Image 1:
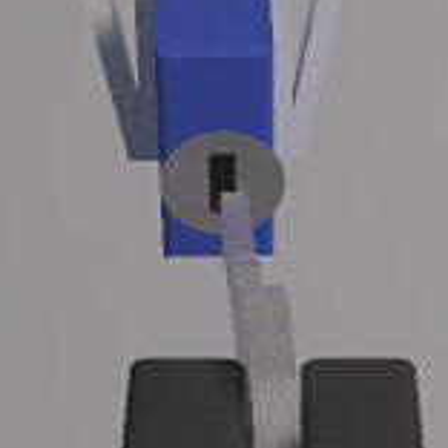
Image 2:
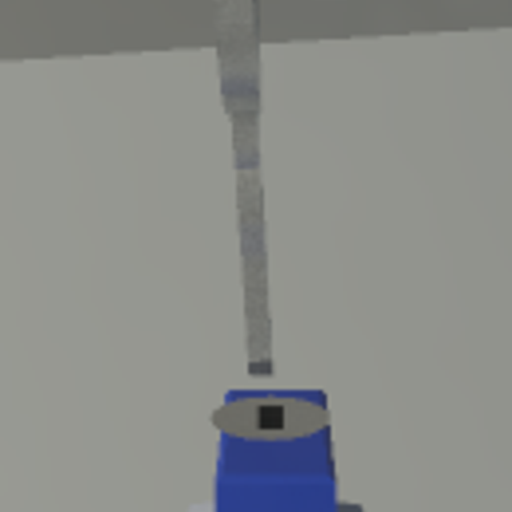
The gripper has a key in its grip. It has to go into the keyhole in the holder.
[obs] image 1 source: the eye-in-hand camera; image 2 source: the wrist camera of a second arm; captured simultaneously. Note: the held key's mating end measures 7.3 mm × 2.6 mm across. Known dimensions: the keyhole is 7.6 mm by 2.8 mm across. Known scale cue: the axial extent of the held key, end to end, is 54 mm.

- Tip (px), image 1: [232, 207]
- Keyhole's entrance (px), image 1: [222, 183]
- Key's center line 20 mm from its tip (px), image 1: [247, 298]
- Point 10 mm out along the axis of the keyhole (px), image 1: [223, 240]
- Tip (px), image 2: [261, 371]
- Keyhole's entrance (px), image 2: [270, 417]
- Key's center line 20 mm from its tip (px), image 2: [250, 203]
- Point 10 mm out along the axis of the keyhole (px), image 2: [270, 330]
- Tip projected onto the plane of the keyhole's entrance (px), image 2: [261, 420]
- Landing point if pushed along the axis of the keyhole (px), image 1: [232, 176]
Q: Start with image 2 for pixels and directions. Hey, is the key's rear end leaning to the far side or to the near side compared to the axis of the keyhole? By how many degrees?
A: 11° to the near side
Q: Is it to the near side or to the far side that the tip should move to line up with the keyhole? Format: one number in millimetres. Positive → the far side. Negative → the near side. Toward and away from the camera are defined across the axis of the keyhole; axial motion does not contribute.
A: 0.9
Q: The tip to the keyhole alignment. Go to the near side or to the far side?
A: Far side
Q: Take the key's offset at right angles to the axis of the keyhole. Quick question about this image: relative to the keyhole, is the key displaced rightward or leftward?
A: It's displaced leftward.
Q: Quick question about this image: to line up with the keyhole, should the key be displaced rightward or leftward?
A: It should be displaced rightward.
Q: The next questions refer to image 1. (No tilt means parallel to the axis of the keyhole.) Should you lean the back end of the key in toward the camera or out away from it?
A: away
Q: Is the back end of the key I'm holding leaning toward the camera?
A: Yes.
